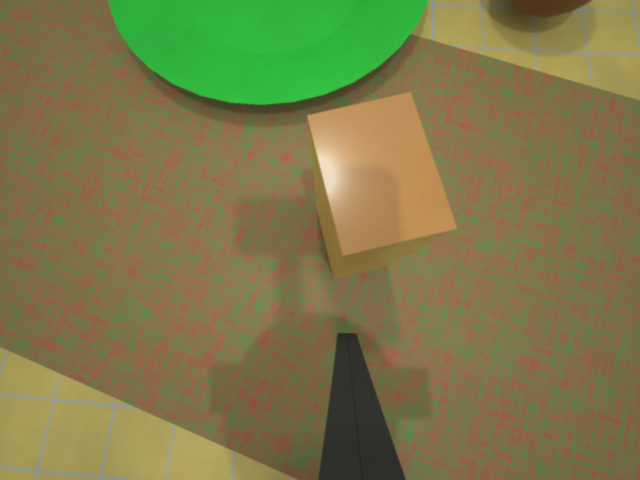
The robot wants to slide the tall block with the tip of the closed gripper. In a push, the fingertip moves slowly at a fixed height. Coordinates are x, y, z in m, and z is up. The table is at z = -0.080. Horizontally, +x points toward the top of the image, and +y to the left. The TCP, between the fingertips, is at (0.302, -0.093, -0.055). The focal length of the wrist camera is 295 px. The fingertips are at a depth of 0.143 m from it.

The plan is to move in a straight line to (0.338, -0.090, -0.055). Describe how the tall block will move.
It slides, and turns clockwise by about 10° (seen from above).
